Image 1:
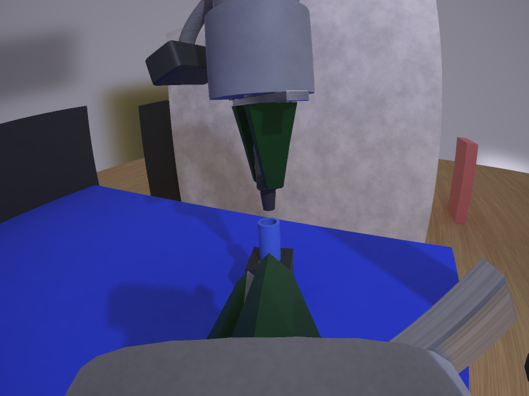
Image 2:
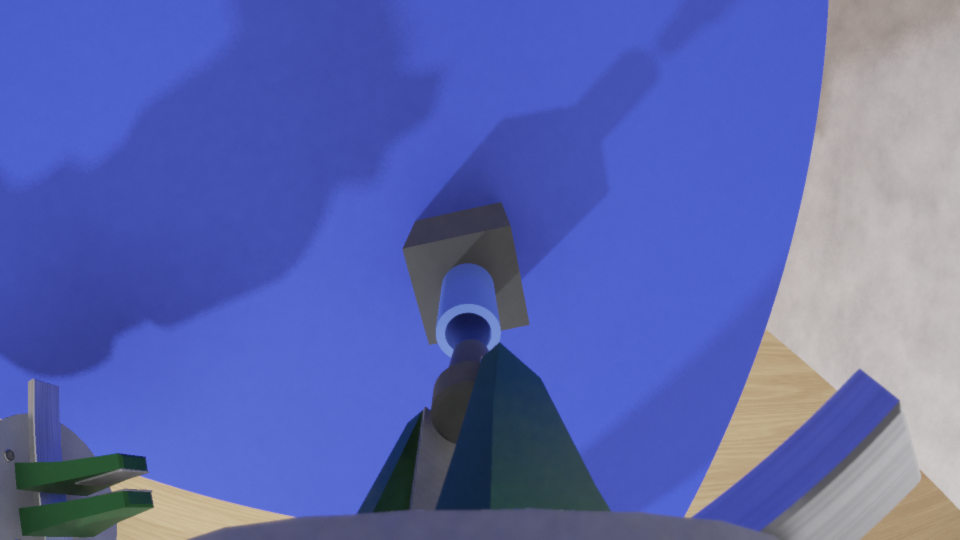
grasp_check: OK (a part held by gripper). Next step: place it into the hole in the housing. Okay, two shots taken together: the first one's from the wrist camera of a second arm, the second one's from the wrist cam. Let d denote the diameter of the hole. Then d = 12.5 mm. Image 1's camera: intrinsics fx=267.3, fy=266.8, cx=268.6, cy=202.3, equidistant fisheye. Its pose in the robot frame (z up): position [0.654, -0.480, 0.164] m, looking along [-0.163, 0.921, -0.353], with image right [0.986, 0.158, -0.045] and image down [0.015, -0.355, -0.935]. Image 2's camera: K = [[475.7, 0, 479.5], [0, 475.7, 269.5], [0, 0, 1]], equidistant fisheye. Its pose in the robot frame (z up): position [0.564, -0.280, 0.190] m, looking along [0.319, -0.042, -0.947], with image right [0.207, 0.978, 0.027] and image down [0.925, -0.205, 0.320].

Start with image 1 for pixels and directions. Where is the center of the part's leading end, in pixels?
(269, 208)
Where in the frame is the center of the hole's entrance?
(268, 221)
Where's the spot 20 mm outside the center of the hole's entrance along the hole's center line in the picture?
(267, 198)
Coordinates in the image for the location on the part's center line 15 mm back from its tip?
(267, 190)
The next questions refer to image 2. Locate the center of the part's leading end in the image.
(471, 355)
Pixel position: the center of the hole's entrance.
(468, 333)
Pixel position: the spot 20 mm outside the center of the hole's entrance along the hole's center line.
(468, 372)
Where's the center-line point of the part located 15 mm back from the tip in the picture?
(471, 388)
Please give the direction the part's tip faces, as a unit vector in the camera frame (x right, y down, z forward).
[-0.02, -0.31, 0.95]
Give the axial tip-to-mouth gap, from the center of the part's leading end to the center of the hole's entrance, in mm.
11.0 mm
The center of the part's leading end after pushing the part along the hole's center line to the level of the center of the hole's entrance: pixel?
(470, 336)
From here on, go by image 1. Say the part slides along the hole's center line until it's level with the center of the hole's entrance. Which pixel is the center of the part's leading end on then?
(269, 221)
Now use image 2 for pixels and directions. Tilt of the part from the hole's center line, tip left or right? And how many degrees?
0°
